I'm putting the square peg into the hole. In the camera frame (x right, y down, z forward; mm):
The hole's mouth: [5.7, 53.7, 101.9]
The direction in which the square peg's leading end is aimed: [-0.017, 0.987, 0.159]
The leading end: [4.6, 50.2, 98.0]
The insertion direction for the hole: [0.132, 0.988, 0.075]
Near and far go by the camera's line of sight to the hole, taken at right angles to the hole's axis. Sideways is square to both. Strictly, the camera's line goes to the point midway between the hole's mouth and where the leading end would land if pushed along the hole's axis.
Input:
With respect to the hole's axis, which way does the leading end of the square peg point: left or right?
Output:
left

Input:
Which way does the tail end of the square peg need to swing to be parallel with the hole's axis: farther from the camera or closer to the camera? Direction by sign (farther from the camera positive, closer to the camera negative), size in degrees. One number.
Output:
5

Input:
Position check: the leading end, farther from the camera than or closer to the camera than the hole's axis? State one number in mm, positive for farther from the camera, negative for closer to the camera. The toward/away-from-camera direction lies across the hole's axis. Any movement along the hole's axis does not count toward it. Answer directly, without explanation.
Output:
-4

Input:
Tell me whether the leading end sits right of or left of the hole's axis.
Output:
left
